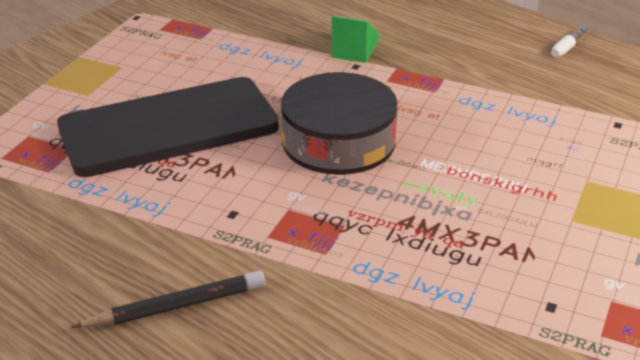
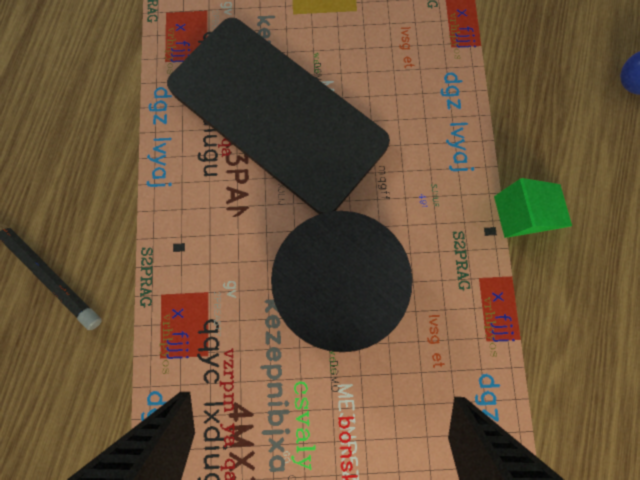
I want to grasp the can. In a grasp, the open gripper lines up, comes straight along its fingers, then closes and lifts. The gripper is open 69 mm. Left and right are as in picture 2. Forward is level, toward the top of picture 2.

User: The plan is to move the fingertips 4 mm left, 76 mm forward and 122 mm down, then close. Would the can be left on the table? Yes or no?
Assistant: Yes
